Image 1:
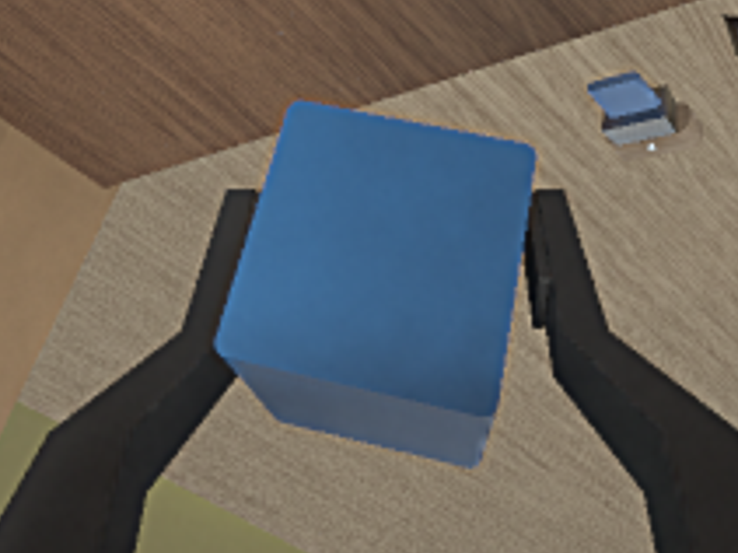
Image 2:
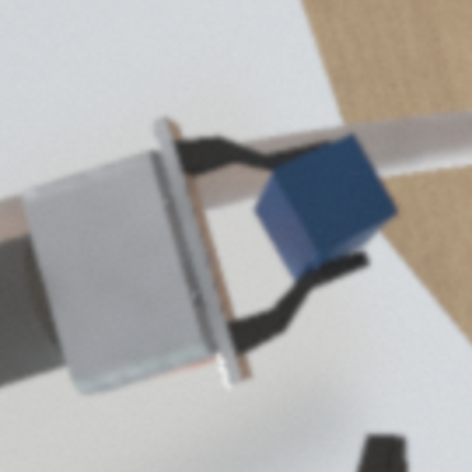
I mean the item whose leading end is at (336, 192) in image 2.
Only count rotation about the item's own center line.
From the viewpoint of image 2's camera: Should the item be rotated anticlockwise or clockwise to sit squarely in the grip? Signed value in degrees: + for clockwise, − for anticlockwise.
12.7
